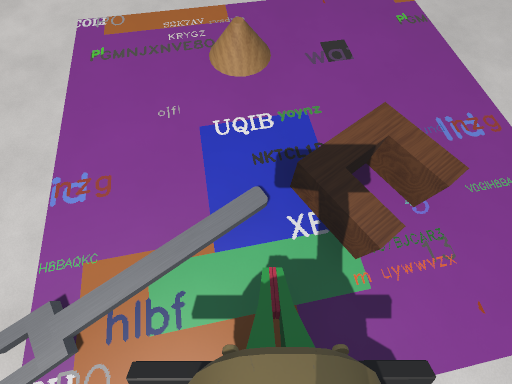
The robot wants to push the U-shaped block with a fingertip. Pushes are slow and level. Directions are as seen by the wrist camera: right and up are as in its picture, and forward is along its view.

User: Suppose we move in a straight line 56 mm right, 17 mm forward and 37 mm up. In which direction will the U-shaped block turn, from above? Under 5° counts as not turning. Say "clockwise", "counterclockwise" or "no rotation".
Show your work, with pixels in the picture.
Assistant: The push goes from [272, 270] to [363, 200].
In the picture, it goes mostly right.
The center of mass is at [364, 172].
The push's line passes below the center of mass.
Pushing right, below the center of mass, turns it counterclockwise.
Answer: counterclockwise
